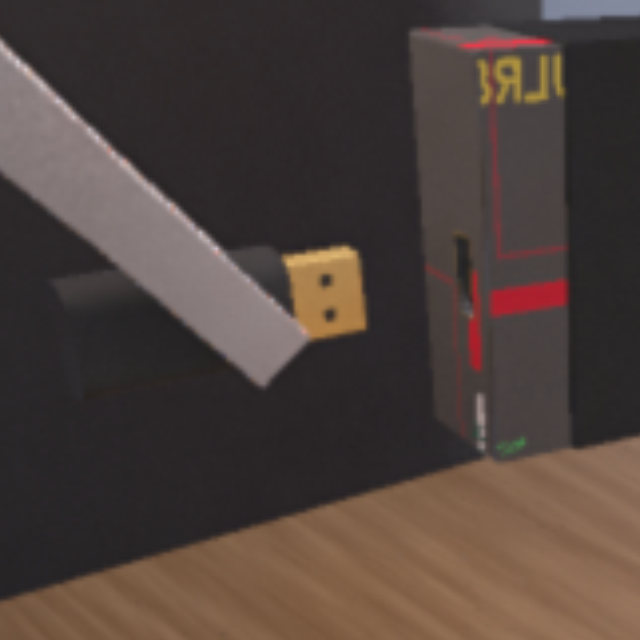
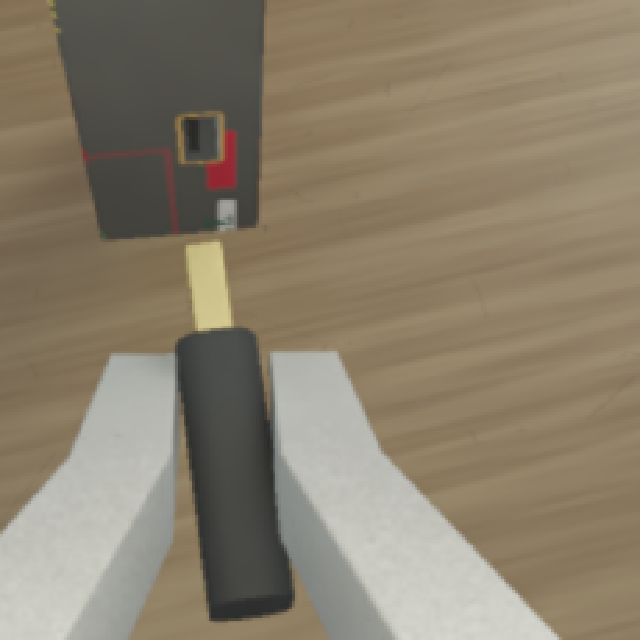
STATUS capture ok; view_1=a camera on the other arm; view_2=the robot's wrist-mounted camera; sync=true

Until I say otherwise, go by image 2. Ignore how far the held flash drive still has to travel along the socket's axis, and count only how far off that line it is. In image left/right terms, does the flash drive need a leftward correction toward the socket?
No

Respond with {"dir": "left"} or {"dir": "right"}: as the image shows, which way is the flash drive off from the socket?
{"dir": "left"}

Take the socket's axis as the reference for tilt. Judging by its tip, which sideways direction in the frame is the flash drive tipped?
Left

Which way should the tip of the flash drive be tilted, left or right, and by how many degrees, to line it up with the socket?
Right, 2 degrees
